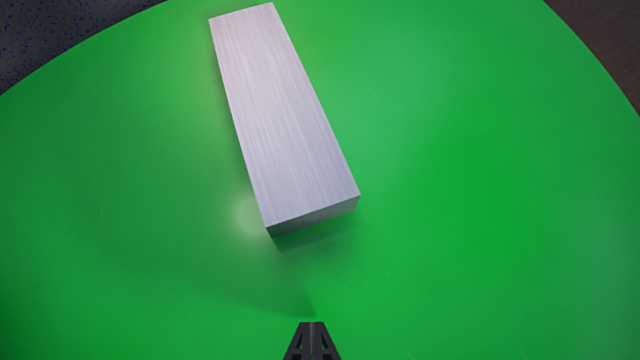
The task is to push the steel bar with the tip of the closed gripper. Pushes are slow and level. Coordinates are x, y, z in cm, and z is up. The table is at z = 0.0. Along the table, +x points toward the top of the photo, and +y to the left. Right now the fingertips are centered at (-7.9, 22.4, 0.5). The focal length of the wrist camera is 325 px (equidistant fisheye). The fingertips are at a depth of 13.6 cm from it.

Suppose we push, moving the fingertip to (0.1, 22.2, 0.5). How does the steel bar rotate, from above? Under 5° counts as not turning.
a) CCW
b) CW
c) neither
a

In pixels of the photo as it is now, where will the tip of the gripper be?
(317, 162)

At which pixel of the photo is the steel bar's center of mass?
(269, 98)

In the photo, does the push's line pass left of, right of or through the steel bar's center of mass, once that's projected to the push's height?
Right of it
